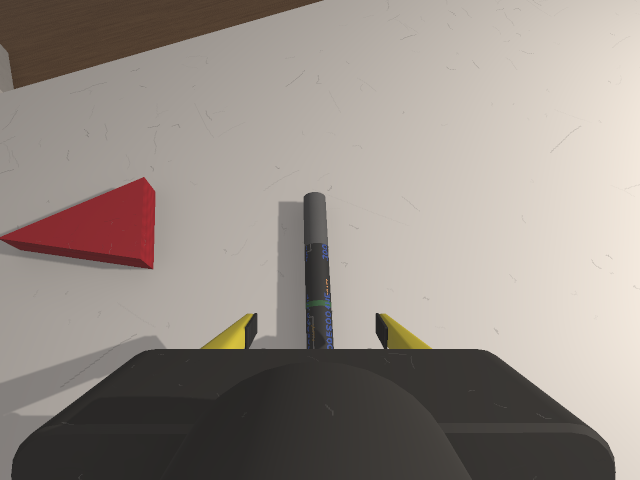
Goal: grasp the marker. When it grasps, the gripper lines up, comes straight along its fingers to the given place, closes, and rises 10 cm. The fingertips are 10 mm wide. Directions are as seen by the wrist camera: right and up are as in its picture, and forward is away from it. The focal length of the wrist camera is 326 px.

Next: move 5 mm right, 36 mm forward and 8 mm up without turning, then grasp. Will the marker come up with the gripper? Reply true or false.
true

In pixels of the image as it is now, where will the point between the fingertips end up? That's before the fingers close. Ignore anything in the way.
[324, 295]
